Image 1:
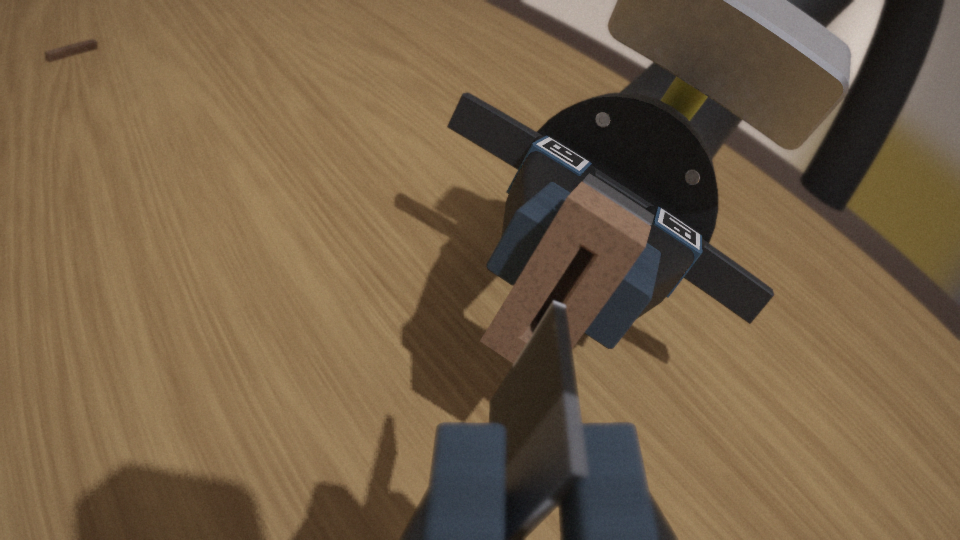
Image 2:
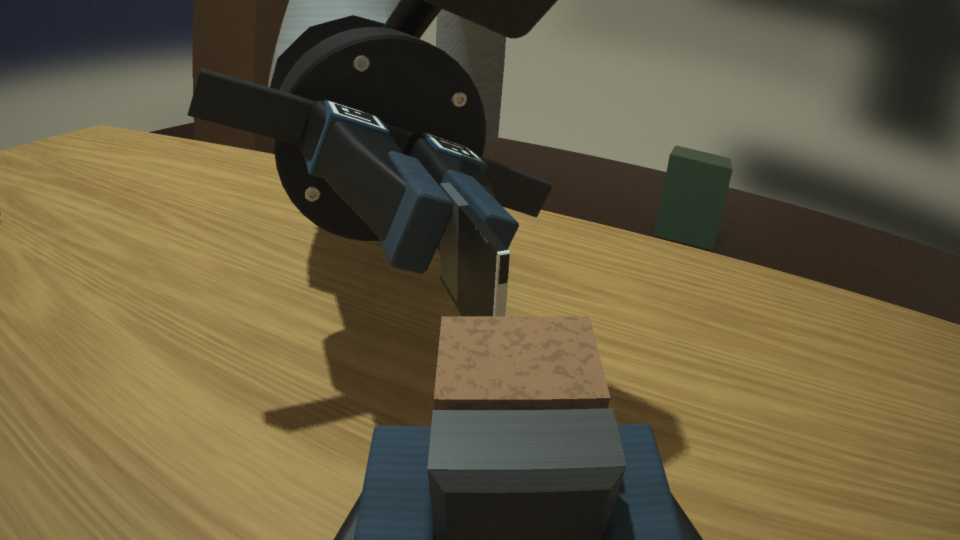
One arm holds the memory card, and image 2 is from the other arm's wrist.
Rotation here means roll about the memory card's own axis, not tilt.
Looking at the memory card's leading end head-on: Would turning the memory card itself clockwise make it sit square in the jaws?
yes
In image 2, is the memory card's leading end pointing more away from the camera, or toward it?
toward
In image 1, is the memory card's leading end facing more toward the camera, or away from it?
away
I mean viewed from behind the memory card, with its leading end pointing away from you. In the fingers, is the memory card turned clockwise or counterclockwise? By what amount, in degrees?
24° clockwise
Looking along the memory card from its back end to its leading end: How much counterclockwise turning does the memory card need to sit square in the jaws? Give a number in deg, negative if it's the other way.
24
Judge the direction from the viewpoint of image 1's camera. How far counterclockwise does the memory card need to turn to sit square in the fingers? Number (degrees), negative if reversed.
24
